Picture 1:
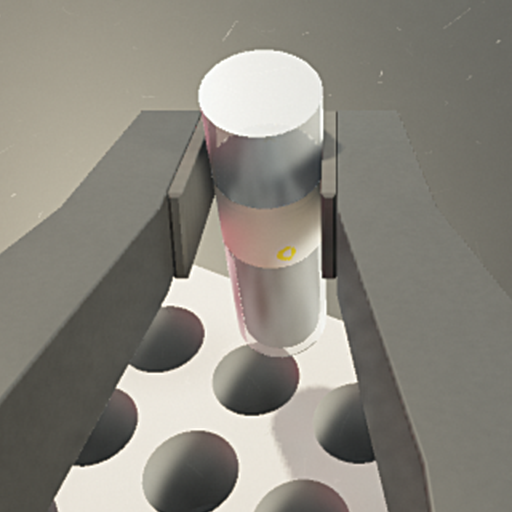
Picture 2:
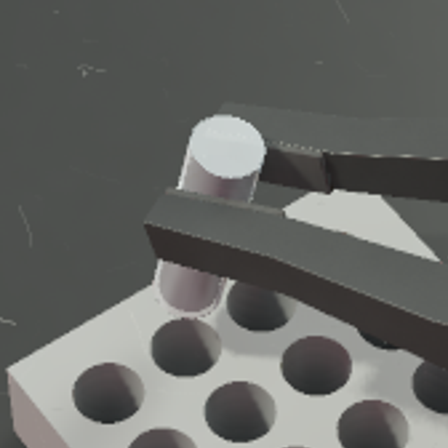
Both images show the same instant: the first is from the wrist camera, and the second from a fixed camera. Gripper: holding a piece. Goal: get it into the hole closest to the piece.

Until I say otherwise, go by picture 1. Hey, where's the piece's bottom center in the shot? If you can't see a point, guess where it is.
(282, 320)

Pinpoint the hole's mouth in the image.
(256, 377)

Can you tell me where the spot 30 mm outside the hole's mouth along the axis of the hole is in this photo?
(236, 254)

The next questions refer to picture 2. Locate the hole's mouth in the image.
(185, 347)

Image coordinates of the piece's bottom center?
(187, 291)

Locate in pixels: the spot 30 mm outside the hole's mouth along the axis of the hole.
(184, 263)

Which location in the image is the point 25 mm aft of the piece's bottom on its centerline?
(205, 224)

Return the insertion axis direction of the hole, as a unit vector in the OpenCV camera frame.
[-0.01, 0.54, 0.84]

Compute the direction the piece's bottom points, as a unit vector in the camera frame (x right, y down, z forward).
[-0.17, 0.50, 0.85]

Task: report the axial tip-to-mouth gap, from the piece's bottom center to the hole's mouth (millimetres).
12.1

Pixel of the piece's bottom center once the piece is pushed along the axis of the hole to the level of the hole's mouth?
(187, 324)

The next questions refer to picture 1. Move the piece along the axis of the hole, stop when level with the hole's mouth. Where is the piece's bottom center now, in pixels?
(287, 365)

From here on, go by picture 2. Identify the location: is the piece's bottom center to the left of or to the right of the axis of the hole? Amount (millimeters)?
0.5 mm right

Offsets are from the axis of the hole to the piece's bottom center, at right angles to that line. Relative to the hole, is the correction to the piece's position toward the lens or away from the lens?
Toward the lens

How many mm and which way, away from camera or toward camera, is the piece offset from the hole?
5.7 mm away from the camera.

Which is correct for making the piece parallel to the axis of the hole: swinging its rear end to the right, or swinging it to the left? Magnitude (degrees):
9 degrees left

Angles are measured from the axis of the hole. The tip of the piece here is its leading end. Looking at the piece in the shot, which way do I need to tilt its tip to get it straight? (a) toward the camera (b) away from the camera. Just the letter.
a

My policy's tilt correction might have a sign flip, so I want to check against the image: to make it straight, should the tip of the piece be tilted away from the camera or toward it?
The tip should be tilted toward the camera.

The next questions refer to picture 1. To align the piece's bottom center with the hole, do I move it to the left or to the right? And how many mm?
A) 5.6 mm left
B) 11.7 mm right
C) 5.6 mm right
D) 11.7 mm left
A

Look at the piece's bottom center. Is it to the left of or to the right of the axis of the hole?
Right

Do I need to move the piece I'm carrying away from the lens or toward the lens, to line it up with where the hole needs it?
I need to move it toward the lens.

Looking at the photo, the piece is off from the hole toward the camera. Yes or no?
No
